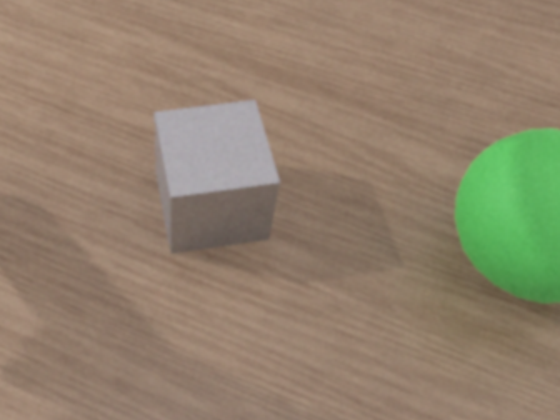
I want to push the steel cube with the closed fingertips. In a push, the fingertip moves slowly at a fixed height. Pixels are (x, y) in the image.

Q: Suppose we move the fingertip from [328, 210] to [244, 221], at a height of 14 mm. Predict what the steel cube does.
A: It slides, and turns clockwise by about 45° (seen from above).
